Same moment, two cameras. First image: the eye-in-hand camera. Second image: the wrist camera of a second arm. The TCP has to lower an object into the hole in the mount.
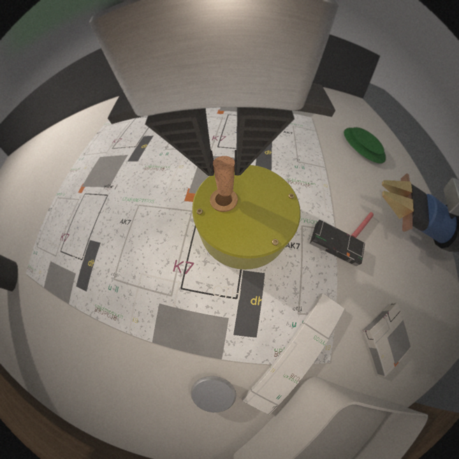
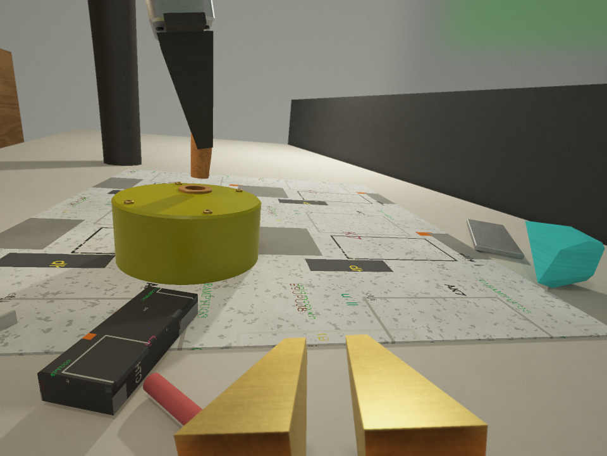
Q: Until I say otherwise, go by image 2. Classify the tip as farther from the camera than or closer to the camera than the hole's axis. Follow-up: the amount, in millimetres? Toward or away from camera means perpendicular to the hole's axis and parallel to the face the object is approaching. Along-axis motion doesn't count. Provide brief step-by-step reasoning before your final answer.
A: Image 2: tip at (199, 177), hole at (195, 187)
Image 1: tip at (225, 190), hole at (223, 198)
Let g be the gap along the axis, d the offset away from image 2's camera, and s the offset to the right in image 2
s ≈ 3.4 mm
In image 2 it looks 9.0 mm out along the axis: 0.98 g + 0.21 d = 9.0
In image 1 it looks 2.1 mm across the axis (right is positive): -0.99 d + 0.12 s = 2.1
Solving: g = 9.5 mm, d = -1.7 mm
Answer: 1.7 mm closer
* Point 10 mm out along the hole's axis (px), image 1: (223, 192)
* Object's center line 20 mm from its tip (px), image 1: (224, 175)
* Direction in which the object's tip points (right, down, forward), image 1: [0.02, 0.46, 0.89]
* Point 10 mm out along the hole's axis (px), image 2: (195, 176)
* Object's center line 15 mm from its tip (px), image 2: (200, 159)
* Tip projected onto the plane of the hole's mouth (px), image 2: (199, 188)
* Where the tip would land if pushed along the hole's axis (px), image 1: (225, 196)

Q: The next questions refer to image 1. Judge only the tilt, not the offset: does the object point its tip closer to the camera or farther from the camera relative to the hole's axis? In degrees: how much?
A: 3° closer
